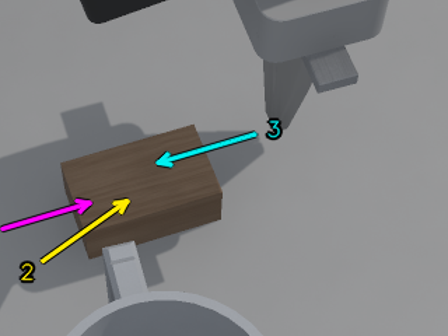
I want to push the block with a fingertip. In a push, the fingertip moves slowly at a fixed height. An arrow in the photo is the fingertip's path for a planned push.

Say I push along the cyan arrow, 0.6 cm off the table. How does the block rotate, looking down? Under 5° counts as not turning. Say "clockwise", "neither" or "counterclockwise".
counterclockwise
